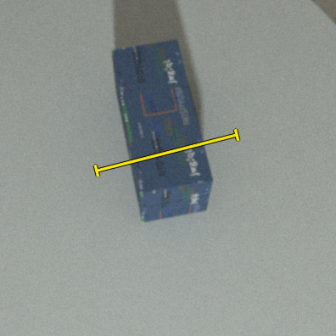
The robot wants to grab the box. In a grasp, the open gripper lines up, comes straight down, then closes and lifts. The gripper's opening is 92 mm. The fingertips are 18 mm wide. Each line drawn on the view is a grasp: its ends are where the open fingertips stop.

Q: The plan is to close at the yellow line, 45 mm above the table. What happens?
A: It's held firmly, and lifts cleanly.
